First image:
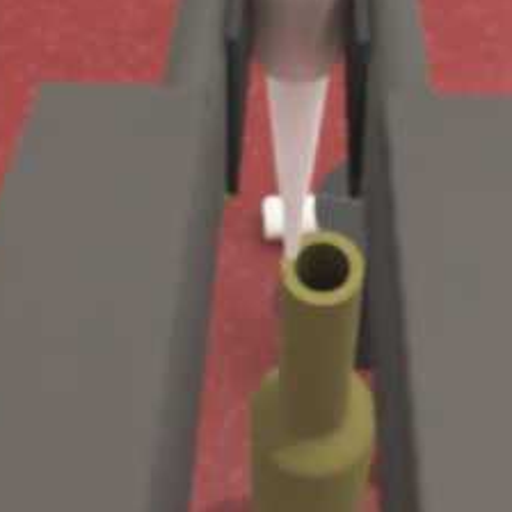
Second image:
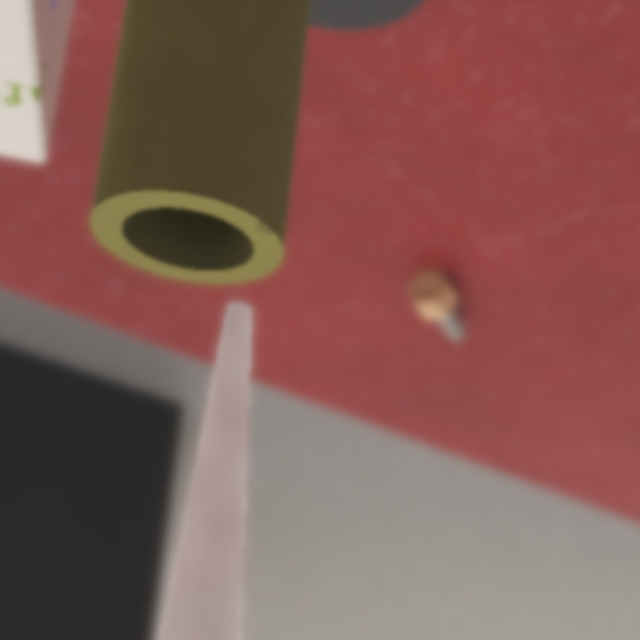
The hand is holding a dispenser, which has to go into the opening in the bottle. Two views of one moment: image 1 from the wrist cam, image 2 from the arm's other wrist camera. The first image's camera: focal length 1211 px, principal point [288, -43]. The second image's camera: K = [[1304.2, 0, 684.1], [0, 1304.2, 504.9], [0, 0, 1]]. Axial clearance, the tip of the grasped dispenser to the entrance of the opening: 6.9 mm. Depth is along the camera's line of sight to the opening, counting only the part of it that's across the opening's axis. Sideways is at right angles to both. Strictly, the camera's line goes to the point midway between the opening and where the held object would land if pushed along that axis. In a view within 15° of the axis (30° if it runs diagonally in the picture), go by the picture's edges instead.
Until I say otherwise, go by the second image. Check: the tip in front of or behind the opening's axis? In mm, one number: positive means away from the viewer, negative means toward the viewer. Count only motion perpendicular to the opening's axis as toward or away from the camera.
-3.6
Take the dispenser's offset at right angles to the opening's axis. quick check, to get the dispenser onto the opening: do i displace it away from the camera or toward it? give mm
away from the camera, 3.6 mm
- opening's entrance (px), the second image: [188, 240]
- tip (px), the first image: [291, 254]
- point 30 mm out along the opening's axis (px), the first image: [328, 170]
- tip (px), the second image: [239, 307]
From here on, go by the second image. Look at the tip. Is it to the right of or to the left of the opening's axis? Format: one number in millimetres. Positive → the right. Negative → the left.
4.3
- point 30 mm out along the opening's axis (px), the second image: [139, 605]
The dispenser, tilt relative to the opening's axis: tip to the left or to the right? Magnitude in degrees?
0°
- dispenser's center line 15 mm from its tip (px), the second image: [217, 491]
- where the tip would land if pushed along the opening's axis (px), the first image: [291, 274]
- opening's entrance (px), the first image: [322, 267]
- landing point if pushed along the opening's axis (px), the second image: [249, 229]
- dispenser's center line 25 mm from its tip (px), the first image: [294, 171]
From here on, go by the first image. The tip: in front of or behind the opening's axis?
in front
